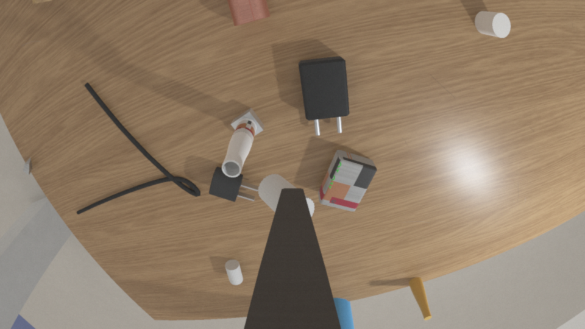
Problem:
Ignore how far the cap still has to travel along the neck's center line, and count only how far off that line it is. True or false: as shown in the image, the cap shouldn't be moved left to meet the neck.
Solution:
False
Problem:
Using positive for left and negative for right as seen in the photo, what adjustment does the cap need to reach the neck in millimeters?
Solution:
+26.5 mm
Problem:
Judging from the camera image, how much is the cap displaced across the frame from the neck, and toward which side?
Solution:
26.5 mm toward the right
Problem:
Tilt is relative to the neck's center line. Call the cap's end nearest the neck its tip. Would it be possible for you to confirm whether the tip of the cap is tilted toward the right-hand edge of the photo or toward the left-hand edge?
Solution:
It is tilted toward the left-hand edge.
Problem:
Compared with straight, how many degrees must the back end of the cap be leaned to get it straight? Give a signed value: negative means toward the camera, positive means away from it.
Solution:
+14°
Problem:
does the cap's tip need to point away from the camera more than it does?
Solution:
no
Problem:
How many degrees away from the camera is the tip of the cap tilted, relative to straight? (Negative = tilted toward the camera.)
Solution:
14°
